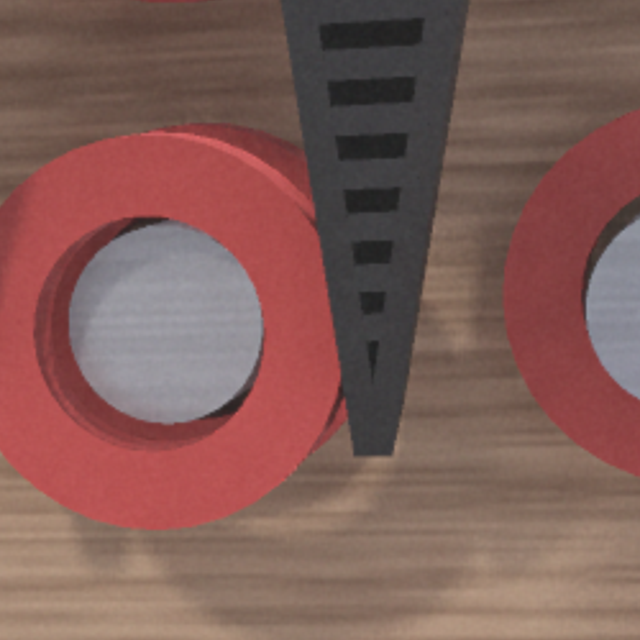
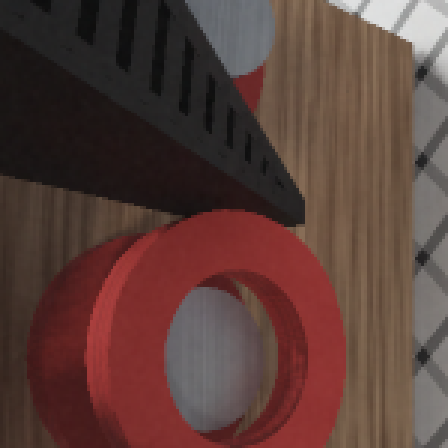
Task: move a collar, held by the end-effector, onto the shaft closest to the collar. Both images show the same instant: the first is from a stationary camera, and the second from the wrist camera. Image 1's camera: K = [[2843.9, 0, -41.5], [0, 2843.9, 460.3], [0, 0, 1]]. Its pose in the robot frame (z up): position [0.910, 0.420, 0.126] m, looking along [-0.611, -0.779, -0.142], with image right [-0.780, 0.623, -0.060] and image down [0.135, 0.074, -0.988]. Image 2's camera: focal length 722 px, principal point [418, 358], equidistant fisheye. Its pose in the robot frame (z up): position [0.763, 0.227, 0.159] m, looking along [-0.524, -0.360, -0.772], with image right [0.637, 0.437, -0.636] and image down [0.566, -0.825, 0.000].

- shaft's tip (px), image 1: [164, 325]
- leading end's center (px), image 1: [163, 327]
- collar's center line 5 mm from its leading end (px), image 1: [153, 331]
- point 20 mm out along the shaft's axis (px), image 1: [124, 344]
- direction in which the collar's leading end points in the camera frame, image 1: [0.29, -0.15, 0.94]
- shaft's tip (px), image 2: [208, 359]
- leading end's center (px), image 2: [213, 358]
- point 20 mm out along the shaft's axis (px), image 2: [285, 359]
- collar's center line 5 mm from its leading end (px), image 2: [230, 358]
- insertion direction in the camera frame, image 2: [-0.77, 0.00, 0.64]
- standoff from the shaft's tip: 1.4 mm
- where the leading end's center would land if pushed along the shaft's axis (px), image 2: [208, 358]
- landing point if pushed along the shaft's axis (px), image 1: [165, 325]

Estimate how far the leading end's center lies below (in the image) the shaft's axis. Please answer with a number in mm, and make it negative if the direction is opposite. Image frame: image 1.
+0.1

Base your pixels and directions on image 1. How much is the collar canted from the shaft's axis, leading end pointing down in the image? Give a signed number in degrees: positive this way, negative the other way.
0

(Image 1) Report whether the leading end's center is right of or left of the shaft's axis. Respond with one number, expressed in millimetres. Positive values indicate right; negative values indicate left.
+0.2

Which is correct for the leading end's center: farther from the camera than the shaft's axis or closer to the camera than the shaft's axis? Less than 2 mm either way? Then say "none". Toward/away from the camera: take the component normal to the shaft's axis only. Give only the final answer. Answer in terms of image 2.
none
